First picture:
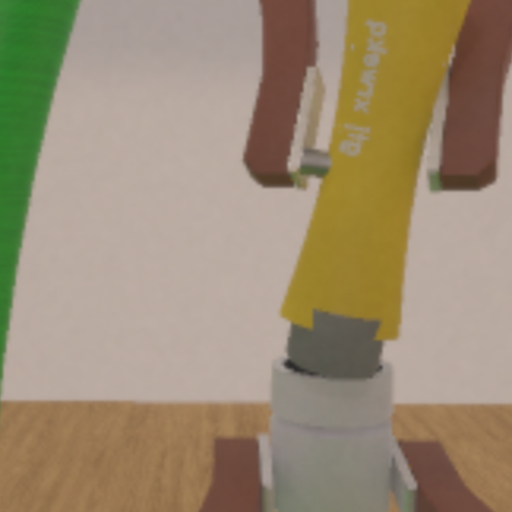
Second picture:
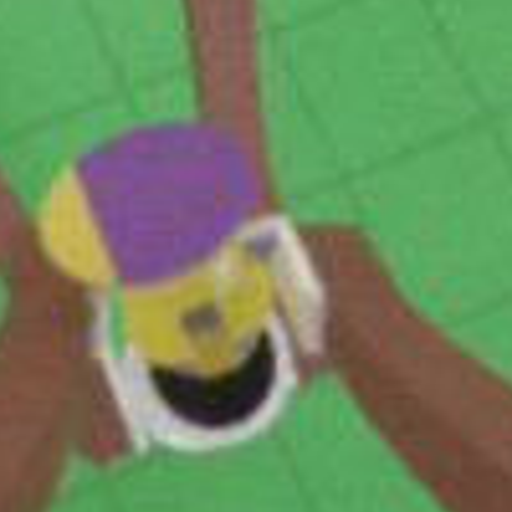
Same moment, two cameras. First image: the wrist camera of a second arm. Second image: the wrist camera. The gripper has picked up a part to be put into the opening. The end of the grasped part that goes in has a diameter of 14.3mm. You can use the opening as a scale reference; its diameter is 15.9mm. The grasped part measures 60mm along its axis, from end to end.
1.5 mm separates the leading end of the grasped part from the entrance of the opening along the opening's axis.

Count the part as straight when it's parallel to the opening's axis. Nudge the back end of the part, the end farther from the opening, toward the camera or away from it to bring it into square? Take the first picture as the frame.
Away from it

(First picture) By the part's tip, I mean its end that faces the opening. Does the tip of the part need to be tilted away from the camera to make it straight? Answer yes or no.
no

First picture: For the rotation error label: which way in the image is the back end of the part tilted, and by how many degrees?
Right, 10°

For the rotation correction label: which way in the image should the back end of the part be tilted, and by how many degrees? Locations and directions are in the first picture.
Left, 10°

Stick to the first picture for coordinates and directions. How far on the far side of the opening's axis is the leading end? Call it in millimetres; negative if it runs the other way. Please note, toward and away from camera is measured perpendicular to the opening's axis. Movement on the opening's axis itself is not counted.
-5.4

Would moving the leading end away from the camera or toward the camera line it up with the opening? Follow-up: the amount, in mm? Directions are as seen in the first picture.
Away, 5.4 mm

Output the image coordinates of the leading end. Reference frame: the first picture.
(330, 363)

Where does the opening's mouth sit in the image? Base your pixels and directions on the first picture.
(332, 365)

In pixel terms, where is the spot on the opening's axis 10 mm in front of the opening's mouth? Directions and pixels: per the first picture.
(333, 302)

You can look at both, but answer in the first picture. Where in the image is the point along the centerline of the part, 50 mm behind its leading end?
(401, 28)

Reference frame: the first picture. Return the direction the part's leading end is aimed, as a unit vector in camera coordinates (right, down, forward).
[-0.18, 0.97, 0.19]

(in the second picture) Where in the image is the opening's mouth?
(212, 361)

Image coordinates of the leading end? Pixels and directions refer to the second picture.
(202, 315)

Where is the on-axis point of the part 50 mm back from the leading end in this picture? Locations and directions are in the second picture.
(160, 227)

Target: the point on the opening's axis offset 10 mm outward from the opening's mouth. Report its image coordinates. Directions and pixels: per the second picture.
(223, 353)

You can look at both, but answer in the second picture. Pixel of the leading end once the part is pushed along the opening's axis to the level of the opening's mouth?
(201, 316)

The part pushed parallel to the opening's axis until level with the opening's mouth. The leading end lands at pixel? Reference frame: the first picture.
(330, 372)

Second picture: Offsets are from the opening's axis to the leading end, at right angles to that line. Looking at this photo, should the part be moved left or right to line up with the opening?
It should be moved right.
